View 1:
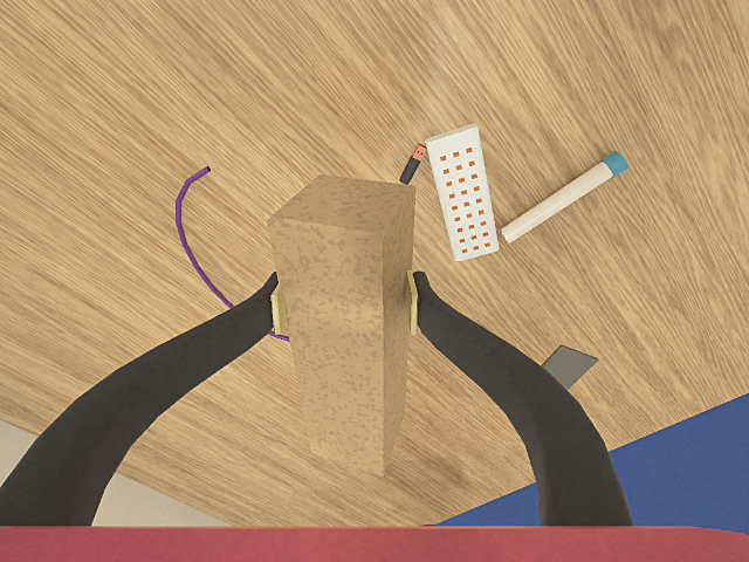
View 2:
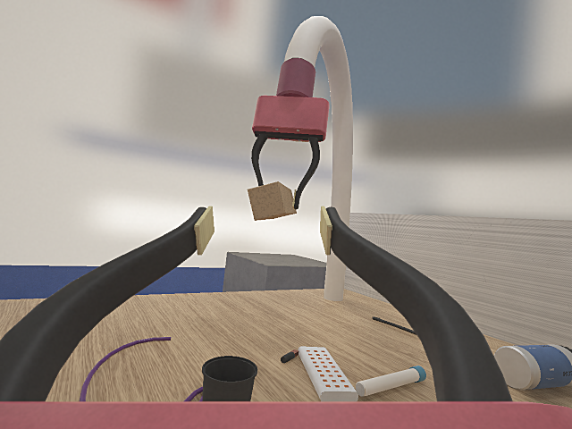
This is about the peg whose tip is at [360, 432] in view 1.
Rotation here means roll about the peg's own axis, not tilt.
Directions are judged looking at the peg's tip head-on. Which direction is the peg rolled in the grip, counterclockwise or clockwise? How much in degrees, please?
counterclockwise, 19°
